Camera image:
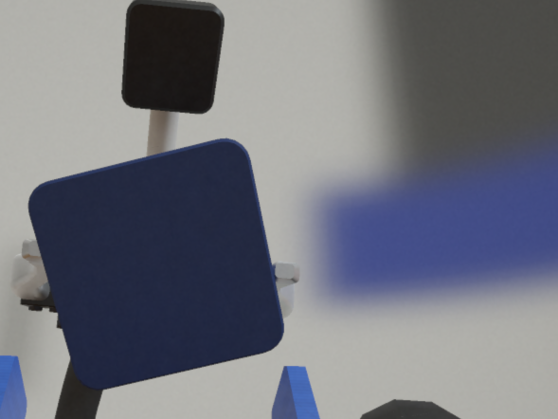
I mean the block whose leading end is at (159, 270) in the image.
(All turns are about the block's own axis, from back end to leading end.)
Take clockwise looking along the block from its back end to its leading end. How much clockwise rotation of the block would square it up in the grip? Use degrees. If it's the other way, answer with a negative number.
-19

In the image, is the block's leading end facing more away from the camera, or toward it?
toward
